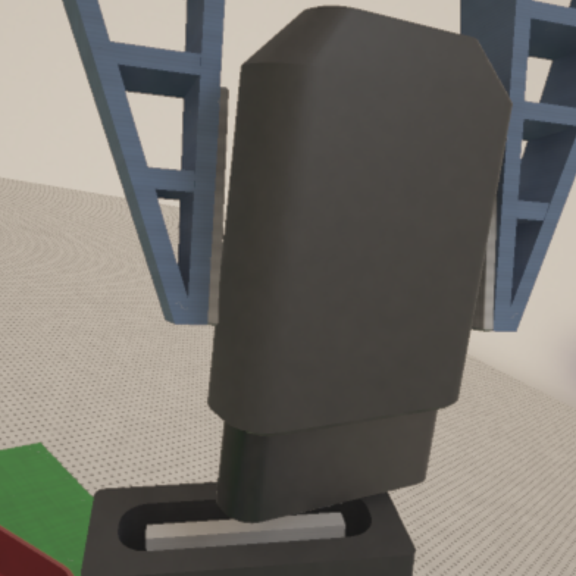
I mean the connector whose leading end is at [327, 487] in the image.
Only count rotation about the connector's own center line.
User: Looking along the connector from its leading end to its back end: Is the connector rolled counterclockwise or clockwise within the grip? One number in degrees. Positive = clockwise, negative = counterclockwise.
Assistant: 14

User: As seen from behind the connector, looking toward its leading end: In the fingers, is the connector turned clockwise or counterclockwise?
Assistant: Counterclockwise

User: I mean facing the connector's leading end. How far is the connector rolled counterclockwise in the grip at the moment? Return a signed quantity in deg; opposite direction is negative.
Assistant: -14
